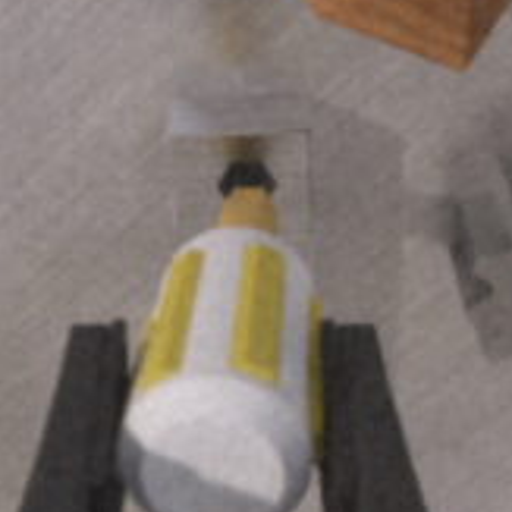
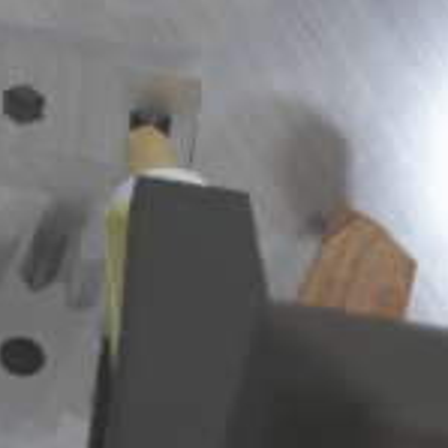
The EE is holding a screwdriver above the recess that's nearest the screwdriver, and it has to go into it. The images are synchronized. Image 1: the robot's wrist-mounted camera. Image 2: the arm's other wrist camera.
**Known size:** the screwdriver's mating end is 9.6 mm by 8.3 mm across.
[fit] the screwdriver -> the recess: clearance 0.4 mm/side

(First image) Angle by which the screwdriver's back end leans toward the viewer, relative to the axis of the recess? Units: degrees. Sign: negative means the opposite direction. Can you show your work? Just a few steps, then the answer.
If it were straight, the screwdriver would be seen about 31° from end-on
It's seen about 21° from end-on
Its back end leans 31 - 21 = 10° toward the viewer, so its leading end points away from the viewer
Answer: 10
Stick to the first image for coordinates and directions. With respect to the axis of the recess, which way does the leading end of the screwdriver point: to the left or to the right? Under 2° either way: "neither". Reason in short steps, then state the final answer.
Leading end at (249, 211)
50 mm back along its center line: (230, 350)
If it were straight, that would be at (257, 411)
The difference has a component of 24.5 px to the left
At about 7.83 px/mm, that's 24.5 / 7.83 = 3.1 mm
Its back end leans asin(3.1 / 50) = 4° that way, so its leading end points to the right
Answer: Right
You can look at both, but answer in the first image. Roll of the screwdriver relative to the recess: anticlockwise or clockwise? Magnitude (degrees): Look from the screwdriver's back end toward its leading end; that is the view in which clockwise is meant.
3° clockwise
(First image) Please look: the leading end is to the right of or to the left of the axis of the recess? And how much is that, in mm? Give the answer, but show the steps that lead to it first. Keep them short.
Leading end at (249, 211), recess at (247, 185)
Gap along the axis ≈ 8.6 mm
Pushed straight in, it lands at (248, 184)
Its miss has a component of 1.2 px to the right
Scale that way ≈ 5.91 px/mm
Offset = 1.2 / 5.91 = 0.2 mm
Answer: 0.2 mm right
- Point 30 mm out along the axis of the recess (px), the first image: (251, 286)
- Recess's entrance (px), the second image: (149, 125)
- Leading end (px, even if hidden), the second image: (145, 144)
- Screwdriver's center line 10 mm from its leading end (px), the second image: (150, 164)
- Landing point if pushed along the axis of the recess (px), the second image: (149, 126)
